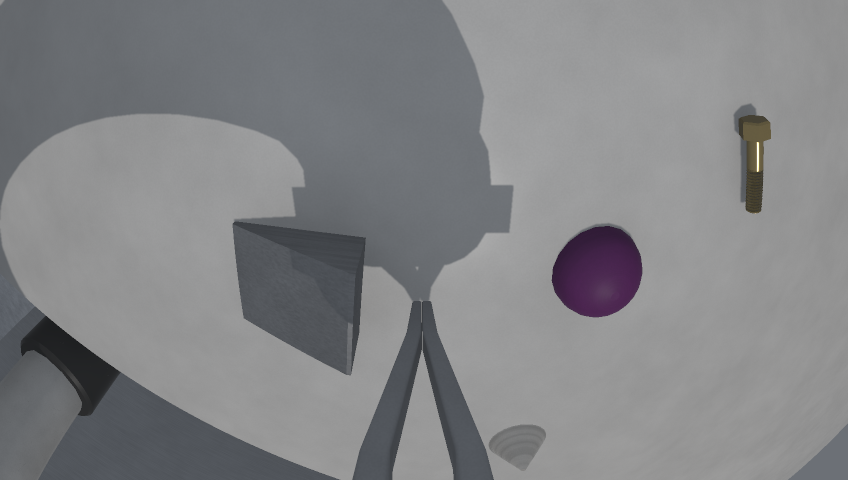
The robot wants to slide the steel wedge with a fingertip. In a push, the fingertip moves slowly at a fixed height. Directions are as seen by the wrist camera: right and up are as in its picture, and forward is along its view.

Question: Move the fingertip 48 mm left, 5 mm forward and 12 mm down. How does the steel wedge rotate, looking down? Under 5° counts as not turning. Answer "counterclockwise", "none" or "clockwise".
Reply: clockwise
